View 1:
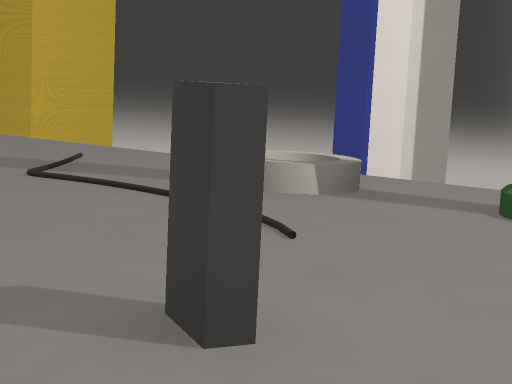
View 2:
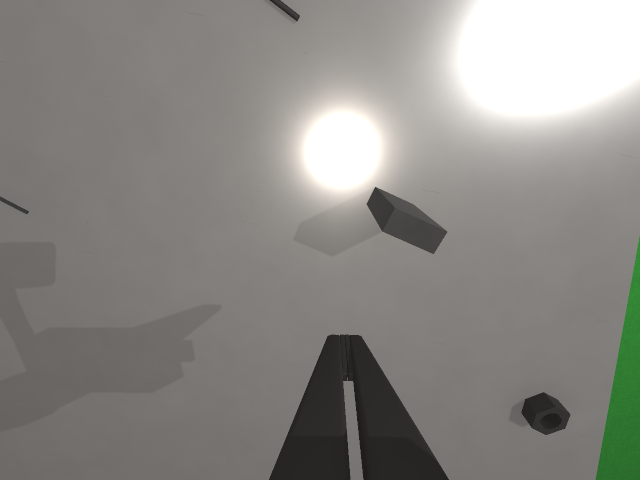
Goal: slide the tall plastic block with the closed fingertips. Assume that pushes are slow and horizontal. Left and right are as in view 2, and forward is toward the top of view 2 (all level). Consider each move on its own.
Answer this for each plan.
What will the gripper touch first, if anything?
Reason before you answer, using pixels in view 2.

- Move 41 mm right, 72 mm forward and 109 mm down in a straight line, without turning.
Path of the gripper's tip: (344, 337) to (389, 176)
Height above the table: 143 mm to 34 mm
After 75 mm, a finger hits the tall plastic block at (384, 232).
Answer: The tall plastic block

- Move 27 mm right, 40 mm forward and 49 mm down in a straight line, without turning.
Path of the gripper's tip: (344, 337) to (382, 238)
Height above the table: 143 mm to 94 mm
Nothing is in the way.
Answer: Nothing

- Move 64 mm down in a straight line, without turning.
Path of the gripper's tip: (344, 337) to (339, 282)
Height above the table: 143 mm to 79 mm
Nothing is in the way.
Answer: Nothing
